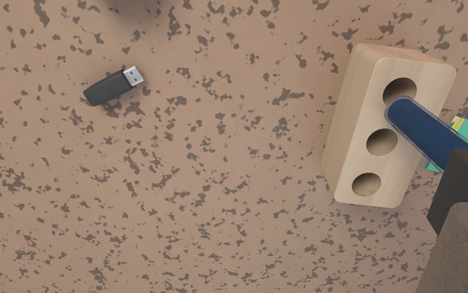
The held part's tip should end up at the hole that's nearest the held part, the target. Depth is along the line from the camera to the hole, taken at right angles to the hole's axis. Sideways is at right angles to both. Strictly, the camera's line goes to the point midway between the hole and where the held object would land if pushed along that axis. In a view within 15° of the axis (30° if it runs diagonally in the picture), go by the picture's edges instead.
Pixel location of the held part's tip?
(398, 109)
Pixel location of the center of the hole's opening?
(399, 93)
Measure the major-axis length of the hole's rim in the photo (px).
37
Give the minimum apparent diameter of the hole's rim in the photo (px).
29
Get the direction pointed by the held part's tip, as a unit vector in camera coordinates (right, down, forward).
[-0.08, -0.52, 0.85]
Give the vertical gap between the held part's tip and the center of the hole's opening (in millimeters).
3
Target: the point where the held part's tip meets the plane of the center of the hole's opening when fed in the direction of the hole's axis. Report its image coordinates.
(395, 106)
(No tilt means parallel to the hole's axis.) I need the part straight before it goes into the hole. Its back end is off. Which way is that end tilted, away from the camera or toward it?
Away from the camera.
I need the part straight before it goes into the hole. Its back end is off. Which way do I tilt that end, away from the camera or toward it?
Toward the camera.
